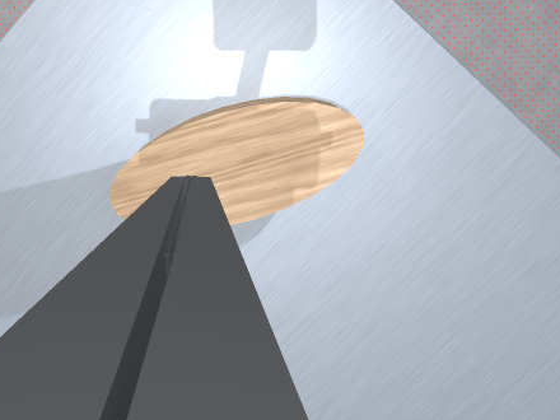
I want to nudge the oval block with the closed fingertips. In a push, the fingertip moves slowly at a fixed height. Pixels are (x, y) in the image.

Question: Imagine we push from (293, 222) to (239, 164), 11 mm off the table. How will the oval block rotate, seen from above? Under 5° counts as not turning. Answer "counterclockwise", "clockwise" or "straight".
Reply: straight
